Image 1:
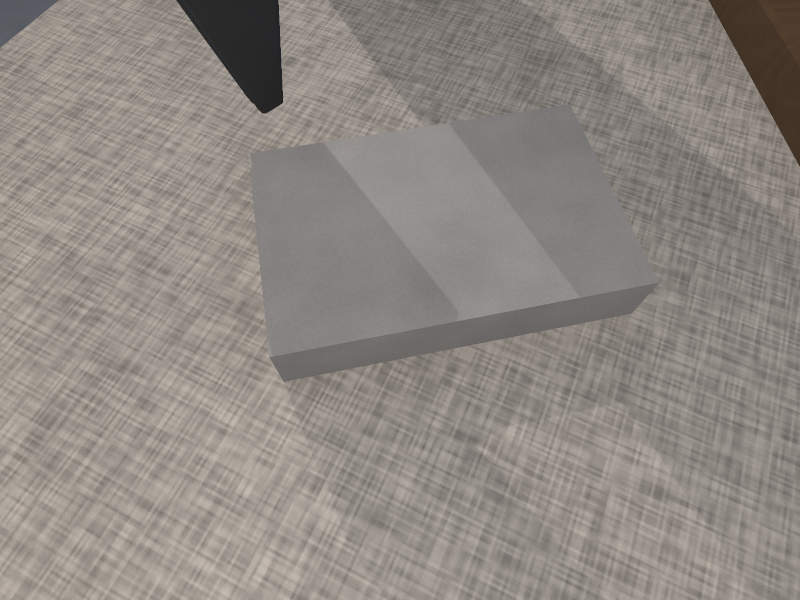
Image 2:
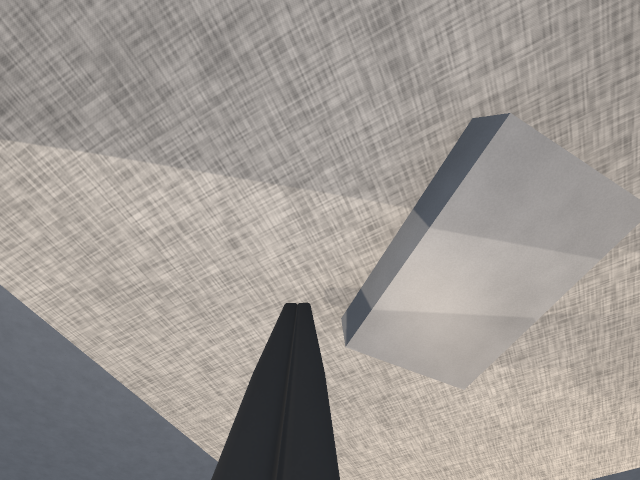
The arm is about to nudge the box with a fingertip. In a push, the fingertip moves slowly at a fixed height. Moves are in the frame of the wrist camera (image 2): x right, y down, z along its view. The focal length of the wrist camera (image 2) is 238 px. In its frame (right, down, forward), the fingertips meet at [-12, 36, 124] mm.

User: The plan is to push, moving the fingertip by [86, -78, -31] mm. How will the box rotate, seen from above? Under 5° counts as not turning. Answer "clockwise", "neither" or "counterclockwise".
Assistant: clockwise
